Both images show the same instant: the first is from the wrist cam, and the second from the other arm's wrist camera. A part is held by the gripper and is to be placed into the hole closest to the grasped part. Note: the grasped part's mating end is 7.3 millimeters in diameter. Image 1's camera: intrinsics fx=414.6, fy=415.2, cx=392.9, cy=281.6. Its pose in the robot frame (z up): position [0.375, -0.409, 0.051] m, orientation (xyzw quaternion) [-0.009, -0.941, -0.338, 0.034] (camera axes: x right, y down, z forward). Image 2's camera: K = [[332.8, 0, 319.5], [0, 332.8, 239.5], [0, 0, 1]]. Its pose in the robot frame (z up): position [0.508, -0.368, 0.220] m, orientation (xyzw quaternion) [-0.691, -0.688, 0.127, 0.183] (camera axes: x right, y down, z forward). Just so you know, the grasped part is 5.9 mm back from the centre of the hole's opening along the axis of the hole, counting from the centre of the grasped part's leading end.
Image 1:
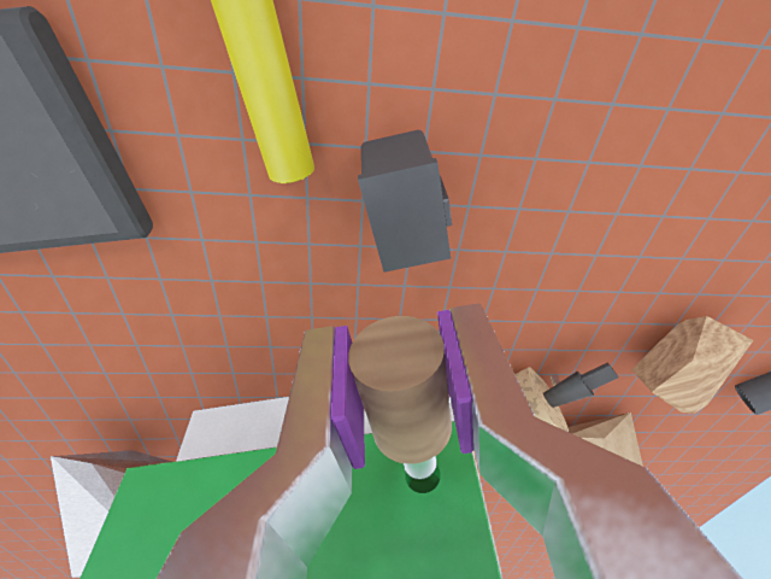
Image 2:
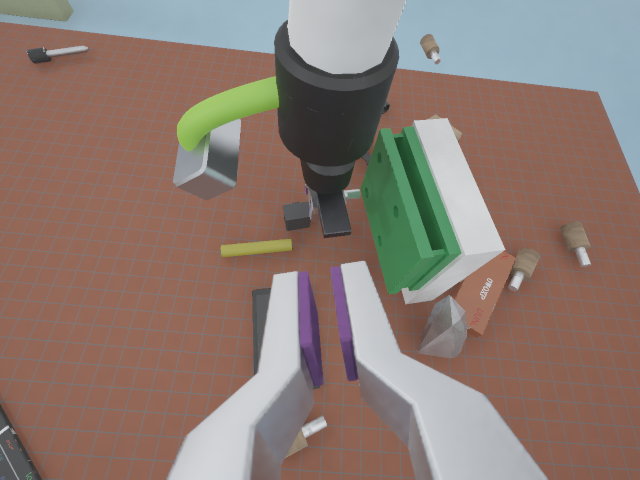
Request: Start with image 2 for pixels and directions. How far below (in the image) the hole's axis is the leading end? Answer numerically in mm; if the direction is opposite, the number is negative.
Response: 0.0

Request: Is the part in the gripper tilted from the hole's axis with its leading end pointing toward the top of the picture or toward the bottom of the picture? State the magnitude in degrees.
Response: 0°
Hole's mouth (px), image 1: (422,475)
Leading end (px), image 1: (420,463)
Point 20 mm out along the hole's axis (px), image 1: (413,430)
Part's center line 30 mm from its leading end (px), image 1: (402,383)
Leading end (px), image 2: (359,193)
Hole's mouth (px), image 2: (366,192)
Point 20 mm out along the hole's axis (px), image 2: (341,195)
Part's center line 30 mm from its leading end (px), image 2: (321,197)
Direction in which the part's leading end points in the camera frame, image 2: [0.98, -0.12, 0.14]
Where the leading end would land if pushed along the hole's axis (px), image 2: (366,192)
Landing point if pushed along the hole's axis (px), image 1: (422,475)

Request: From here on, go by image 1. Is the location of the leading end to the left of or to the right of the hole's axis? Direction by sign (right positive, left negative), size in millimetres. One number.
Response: 0.0
